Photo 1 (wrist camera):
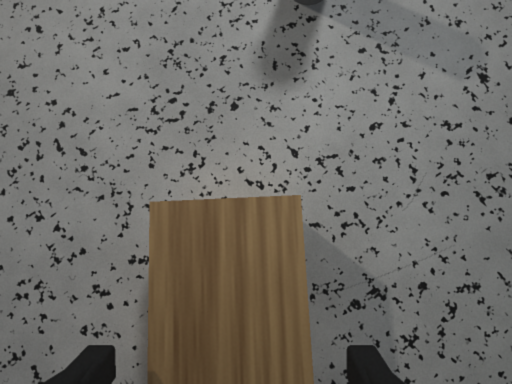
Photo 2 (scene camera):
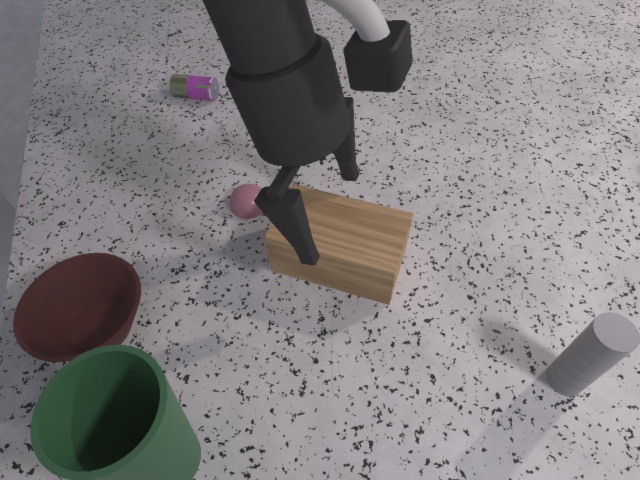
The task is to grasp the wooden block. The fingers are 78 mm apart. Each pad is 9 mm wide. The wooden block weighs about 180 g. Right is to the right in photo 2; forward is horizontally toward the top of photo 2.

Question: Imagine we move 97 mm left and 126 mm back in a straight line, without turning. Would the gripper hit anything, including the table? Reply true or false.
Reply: true
